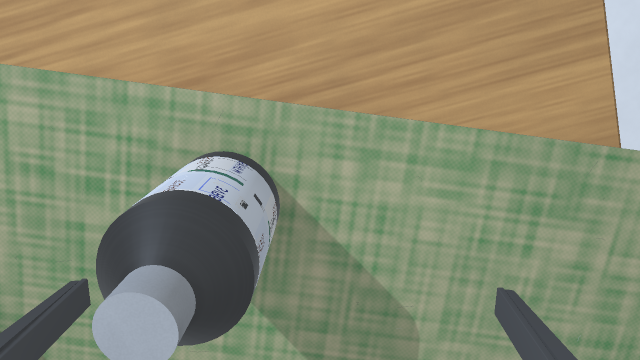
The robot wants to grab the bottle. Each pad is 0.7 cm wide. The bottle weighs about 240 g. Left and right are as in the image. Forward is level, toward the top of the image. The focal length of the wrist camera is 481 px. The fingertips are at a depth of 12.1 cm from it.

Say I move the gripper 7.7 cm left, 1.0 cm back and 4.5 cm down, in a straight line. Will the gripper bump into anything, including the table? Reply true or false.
false

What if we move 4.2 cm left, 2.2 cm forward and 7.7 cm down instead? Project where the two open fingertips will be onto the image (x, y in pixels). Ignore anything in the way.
(74, 147) and (329, 151)

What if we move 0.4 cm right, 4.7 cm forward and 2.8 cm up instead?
(0, 121) and (603, 129)

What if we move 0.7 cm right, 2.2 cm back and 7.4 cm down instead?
(199, 253) and (447, 258)
